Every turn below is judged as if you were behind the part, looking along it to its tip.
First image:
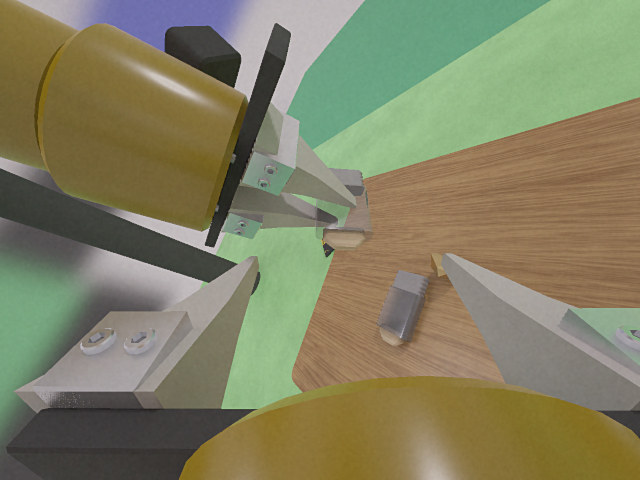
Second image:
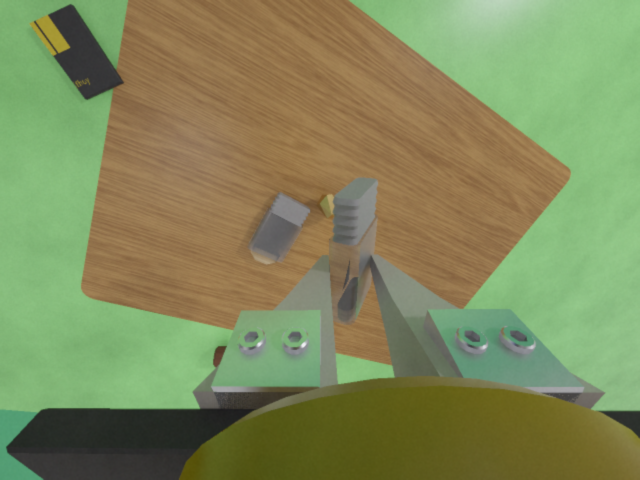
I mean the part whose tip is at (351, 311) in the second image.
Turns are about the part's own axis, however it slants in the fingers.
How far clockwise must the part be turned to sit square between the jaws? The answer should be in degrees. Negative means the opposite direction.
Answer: -25

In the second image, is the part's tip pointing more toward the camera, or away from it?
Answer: Away

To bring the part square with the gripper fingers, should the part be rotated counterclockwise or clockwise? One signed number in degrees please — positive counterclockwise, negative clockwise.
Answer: 25
